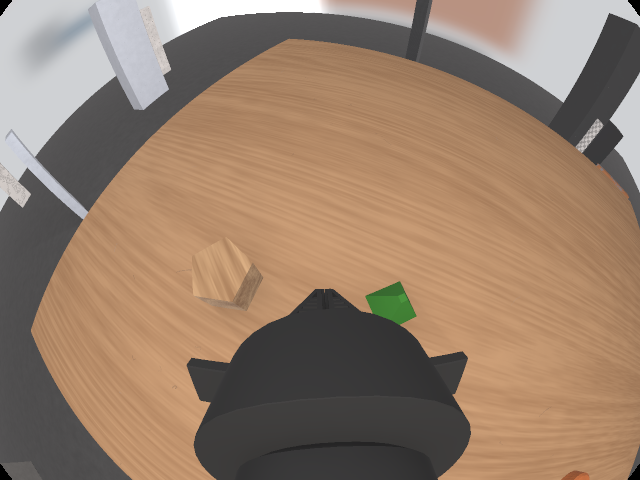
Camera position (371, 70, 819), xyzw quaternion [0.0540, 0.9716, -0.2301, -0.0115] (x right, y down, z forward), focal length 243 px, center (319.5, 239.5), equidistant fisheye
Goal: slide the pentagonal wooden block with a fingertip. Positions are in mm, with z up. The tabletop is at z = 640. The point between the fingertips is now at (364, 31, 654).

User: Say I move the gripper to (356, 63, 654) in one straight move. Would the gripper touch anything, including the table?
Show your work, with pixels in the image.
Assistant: Path of the gripper's tip: (324, 296) to (340, 340)
Height above the table: 14 mm to 14 mm
Nothing is in the way.
Answer: No

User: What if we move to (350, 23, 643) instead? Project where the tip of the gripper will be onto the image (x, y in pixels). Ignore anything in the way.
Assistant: (340, 287)
